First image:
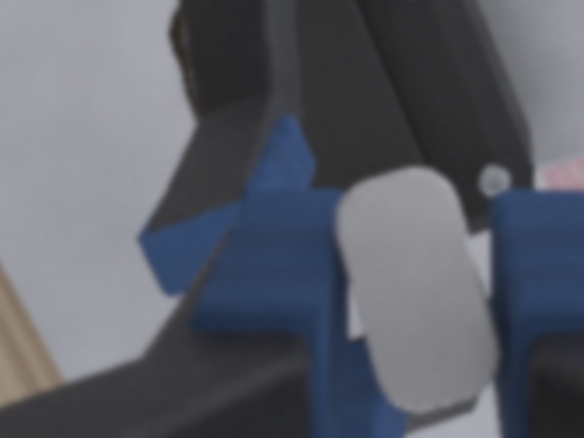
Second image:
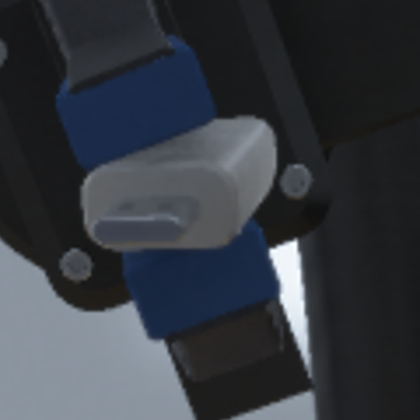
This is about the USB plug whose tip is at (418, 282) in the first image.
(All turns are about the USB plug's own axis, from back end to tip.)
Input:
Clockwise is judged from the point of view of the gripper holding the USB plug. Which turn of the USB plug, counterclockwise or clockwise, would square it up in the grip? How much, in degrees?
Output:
clockwise, 16°
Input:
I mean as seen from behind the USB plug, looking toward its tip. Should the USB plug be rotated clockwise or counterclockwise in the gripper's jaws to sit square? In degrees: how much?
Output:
clockwise, 16°
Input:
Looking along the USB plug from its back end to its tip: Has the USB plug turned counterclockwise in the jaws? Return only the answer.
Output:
yes
